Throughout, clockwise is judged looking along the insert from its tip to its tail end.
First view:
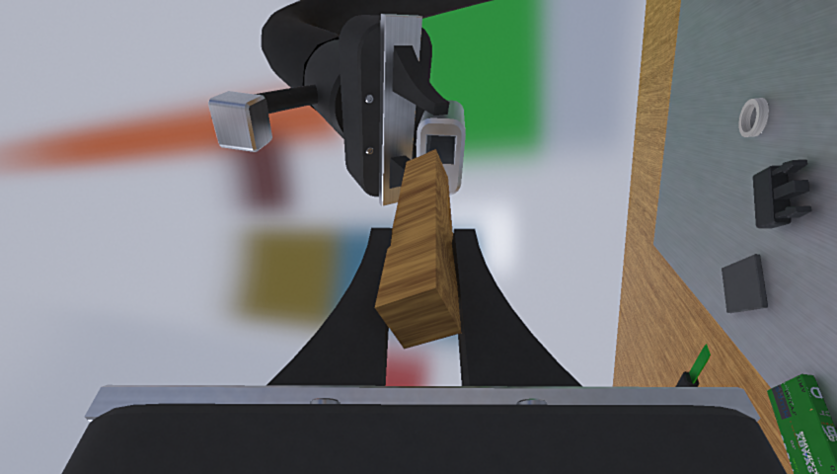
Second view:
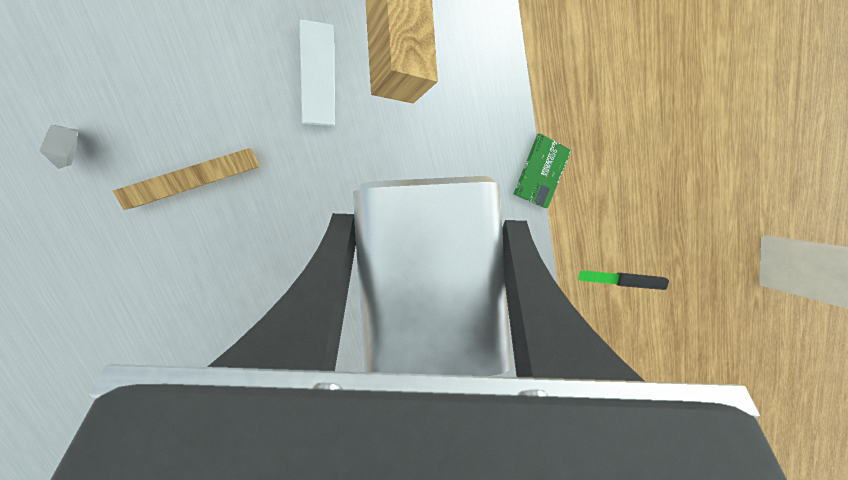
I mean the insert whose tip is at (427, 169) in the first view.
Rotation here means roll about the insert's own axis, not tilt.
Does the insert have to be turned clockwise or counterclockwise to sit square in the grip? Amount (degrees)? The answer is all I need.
counterclockwise, 26°
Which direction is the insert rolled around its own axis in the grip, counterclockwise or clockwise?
clockwise
